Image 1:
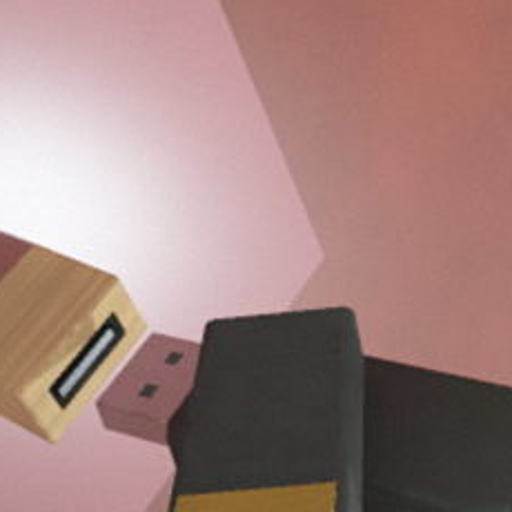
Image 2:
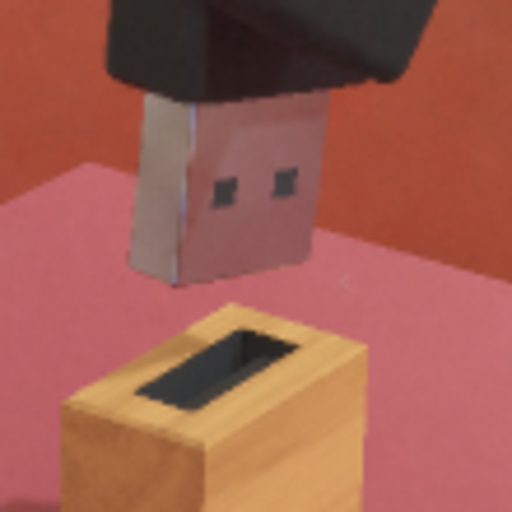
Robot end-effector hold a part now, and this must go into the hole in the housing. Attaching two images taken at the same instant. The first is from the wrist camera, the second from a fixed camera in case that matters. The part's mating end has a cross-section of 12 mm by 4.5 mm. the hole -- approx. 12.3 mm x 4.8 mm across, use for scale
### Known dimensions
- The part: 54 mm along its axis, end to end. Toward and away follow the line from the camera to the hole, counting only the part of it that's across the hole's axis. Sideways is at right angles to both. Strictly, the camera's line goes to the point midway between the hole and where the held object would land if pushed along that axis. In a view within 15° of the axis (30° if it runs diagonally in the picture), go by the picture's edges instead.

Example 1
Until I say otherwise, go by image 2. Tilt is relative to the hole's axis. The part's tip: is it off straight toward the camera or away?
Toward, by 7°.
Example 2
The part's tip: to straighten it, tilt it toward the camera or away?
Away, by 7°.
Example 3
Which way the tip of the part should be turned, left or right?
It should be turned to the right.
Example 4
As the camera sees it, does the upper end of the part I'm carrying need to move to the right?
No
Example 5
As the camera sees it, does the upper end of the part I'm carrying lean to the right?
Yes
